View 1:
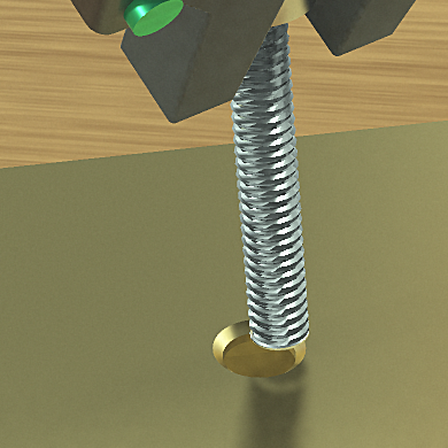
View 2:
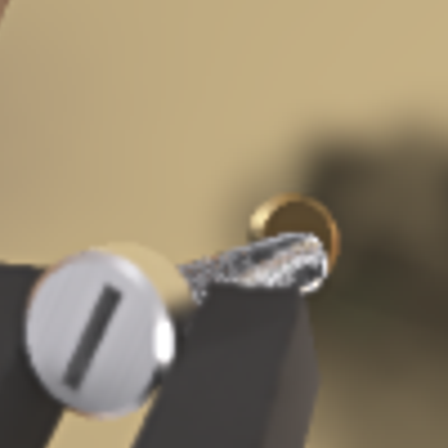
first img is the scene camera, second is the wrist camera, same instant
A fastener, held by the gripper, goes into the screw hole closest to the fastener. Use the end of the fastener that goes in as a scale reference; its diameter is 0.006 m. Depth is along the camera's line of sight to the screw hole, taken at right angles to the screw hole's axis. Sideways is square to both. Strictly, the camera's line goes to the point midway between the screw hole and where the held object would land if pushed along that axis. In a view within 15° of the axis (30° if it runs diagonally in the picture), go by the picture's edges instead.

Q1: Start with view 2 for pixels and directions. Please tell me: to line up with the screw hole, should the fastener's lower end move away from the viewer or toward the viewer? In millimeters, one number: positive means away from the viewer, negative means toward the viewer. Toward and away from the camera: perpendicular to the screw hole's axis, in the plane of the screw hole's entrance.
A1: 0.2
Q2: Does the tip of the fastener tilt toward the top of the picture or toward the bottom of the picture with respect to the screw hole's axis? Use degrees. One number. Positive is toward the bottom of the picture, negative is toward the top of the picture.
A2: 5
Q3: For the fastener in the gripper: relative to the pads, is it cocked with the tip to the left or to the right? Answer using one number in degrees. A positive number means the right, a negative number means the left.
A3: 1
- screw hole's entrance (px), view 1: (259, 348)
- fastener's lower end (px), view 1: (279, 335)
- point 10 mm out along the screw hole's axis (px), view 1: (258, 267)
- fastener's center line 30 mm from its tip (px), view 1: (259, 68)
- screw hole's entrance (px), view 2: (293, 240)
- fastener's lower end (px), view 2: (299, 262)
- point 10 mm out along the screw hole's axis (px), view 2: (256, 262)
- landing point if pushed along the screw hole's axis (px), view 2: (306, 258)
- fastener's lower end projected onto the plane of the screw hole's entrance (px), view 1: (279, 350)
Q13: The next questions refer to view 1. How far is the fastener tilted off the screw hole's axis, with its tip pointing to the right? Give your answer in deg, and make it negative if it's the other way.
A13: 4
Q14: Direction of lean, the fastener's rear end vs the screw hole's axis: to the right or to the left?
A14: left
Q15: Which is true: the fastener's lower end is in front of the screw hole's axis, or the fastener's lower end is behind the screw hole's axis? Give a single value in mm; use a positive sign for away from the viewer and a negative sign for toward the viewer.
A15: -0.4
